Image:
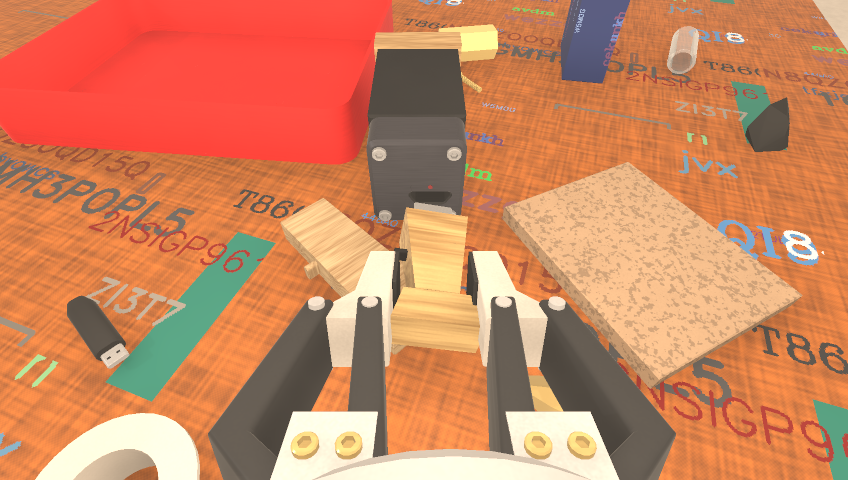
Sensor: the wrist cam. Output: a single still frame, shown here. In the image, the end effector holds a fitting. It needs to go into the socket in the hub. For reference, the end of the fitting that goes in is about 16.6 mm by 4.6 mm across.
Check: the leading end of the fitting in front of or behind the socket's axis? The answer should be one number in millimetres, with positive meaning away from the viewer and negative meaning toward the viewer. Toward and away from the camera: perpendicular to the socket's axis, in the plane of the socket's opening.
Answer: -4.8
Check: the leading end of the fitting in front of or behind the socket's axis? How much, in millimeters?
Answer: In front, 4.8 mm
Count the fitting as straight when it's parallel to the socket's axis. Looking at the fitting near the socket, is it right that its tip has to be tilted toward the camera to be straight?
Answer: Yes
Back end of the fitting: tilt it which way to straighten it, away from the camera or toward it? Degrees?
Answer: Away from the camera, 7°
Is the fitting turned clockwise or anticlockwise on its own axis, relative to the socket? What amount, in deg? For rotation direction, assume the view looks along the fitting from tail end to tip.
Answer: Clockwise, 11 deg
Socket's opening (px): [430, 198]
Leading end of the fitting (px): [432, 209]
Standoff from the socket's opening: 12.2 mm
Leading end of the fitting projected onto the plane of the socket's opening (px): [431, 190]
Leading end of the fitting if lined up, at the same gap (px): [430, 216]
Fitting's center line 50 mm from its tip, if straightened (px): [434, 307]
